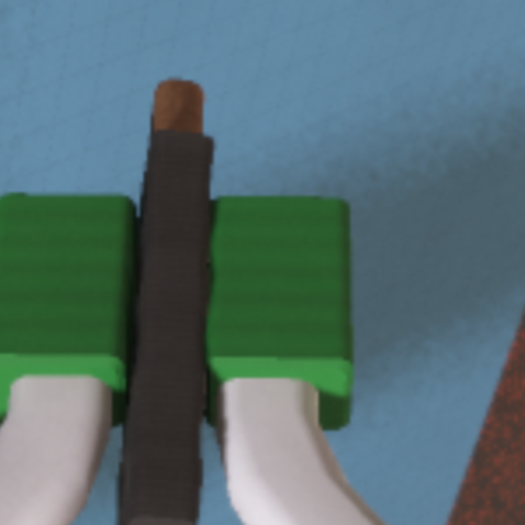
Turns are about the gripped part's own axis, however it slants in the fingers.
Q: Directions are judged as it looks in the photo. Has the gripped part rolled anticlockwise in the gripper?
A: No
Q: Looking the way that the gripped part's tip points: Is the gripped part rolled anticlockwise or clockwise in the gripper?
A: Clockwise
